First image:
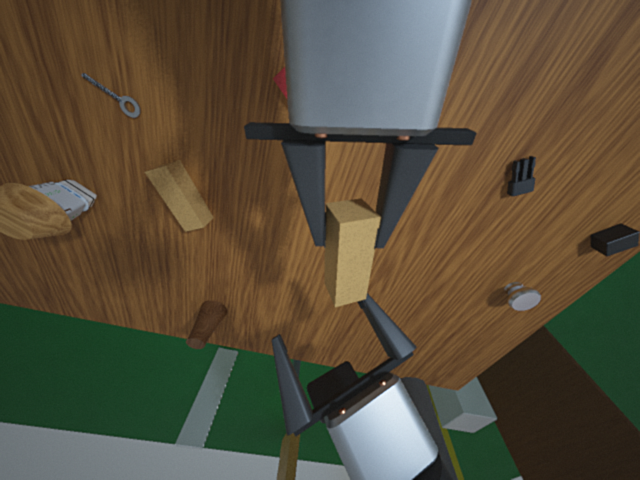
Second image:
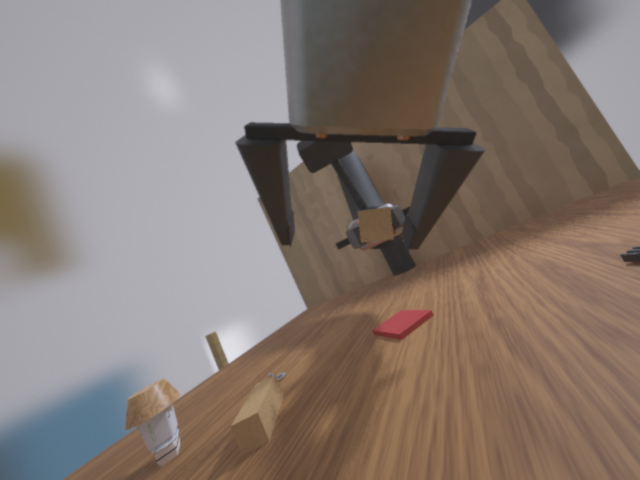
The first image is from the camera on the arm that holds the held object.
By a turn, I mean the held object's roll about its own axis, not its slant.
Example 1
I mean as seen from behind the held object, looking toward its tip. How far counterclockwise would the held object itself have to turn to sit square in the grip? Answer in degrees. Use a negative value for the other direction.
-20.5

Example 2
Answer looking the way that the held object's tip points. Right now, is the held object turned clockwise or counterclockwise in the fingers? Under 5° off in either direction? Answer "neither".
Counterclockwise

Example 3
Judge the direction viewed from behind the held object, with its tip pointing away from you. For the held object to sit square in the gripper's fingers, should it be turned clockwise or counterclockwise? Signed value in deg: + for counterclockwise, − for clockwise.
-20.5
